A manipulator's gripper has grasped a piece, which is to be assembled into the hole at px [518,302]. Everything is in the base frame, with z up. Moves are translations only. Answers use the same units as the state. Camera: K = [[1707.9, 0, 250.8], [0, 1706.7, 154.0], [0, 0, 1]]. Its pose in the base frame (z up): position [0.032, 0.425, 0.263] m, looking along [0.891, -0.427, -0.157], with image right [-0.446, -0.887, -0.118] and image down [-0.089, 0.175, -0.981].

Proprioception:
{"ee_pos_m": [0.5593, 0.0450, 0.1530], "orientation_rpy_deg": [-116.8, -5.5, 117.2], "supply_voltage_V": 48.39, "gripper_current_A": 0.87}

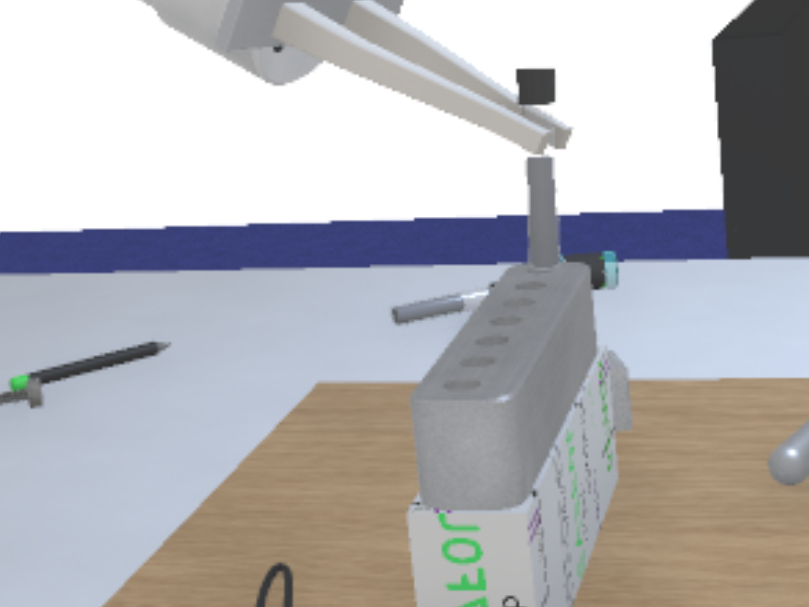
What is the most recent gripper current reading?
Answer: 0.87 A
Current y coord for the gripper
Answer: 0.0450
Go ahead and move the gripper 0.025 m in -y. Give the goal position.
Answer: [0.5593, 0.0200, 0.1530]
